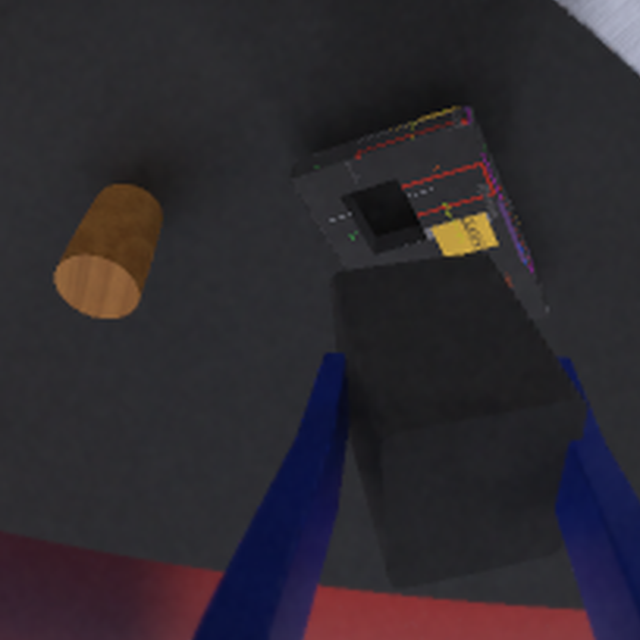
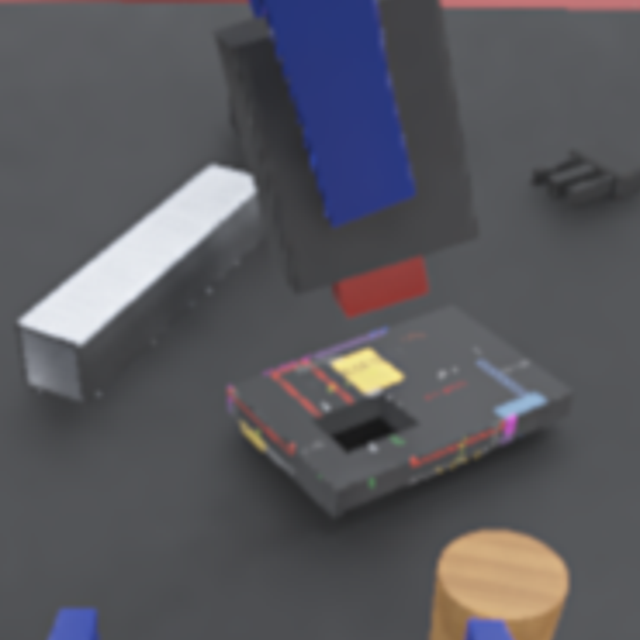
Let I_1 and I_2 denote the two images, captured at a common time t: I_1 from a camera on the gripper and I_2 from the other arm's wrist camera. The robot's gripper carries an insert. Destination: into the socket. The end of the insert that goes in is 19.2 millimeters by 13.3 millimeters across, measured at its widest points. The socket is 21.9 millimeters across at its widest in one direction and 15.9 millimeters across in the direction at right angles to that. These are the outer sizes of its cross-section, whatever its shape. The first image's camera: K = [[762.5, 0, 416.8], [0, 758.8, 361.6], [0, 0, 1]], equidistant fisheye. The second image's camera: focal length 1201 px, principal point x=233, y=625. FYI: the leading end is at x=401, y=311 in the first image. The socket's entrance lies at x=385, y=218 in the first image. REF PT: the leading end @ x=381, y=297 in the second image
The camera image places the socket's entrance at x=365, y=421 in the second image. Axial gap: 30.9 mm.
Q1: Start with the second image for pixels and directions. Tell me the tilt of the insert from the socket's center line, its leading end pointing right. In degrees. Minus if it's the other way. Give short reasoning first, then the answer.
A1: Leading end at x=381, y=297
10 mm back along its center line: x=372, y=255
If it were straight, that would be at x=384, y=258
The difference has a component of 12.8 px left
At about 4.5 px/mm, that's 12.8 / 4.5 = 2.8 mm
Its back end leans asin(2.8 / 10) = 16° that way, so its leading end points right
So: 16
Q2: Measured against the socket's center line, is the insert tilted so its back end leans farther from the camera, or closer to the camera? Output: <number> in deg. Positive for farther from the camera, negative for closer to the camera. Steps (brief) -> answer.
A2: If it were straight, the insert would be seen about 59° from end-on
It's seen about 71° from end-on
Its back end leans 71 - 59 = 12° farther from the camera, so its leading end points closer to the camera
So: 12
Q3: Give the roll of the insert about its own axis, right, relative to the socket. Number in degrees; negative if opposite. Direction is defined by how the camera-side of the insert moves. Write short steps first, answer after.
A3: Across its leading end, its midline runs from x=343, y=309 to x=419, y=285
Matched to the socket, that would run from x=348, y=313 to x=413, y=282
So it's rolled about 22° left
So: -22
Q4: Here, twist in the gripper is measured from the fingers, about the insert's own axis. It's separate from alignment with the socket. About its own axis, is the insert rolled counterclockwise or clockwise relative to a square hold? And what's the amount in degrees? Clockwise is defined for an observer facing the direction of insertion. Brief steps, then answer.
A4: Across its leading end, its midline runs from x=343, y=309 to x=419, y=285
Square in the fingers, that would run from x=342, y=309 to x=420, y=286
So it's rolled about 2° counterclockwise
So: Counterclockwise, 2°
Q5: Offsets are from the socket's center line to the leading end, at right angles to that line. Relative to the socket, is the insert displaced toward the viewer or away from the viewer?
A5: Away from the viewer
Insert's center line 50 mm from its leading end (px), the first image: x=463, y=457
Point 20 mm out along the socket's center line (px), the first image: x=381, y=270
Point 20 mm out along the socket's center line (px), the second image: x=371, y=352
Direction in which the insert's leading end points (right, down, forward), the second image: [0.27, 0.81, 0.53]
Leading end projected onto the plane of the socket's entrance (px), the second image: x=371, y=408
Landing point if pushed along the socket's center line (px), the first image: x=404, y=226
